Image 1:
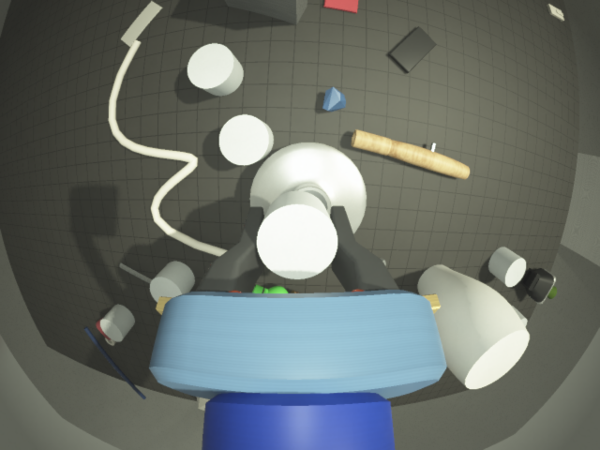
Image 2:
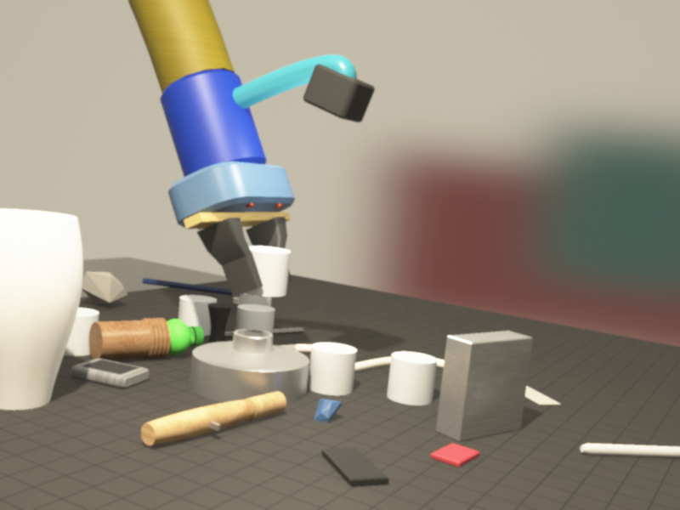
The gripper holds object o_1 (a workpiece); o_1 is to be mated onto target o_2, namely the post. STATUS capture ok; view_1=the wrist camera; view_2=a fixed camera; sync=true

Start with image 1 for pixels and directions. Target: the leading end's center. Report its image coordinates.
(297, 221)
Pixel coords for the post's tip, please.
(309, 207)
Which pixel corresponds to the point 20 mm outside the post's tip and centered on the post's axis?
(311, 218)
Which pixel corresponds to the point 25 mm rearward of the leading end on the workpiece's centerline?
(297, 241)
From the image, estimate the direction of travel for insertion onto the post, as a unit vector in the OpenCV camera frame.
[0.00, -0.32, 0.95]
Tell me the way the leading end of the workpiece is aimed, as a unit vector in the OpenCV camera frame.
[-0.01, -0.31, 0.95]
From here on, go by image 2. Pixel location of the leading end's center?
(262, 292)
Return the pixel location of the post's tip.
(253, 333)
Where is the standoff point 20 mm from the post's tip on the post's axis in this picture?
(256, 301)
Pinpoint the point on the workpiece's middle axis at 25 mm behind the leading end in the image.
(266, 253)
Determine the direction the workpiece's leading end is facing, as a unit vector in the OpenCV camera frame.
[-0.11, 0.99, 0.13]
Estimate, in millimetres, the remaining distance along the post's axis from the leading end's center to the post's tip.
25.3 mm
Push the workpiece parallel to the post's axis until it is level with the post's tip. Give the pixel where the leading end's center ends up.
(259, 331)
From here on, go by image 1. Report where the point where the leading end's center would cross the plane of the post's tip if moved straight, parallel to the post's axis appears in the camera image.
(297, 208)
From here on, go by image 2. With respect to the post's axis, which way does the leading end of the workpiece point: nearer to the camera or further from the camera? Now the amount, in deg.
Further, 1°
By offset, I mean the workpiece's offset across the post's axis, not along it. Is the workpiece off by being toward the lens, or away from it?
Away from the lens, 6.0 mm.
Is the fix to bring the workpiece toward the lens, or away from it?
Toward the lens, 6.0 mm.
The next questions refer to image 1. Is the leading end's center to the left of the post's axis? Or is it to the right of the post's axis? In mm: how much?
Left, 6.9 mm
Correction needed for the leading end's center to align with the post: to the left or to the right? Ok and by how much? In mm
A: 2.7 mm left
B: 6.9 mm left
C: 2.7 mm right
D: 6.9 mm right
D
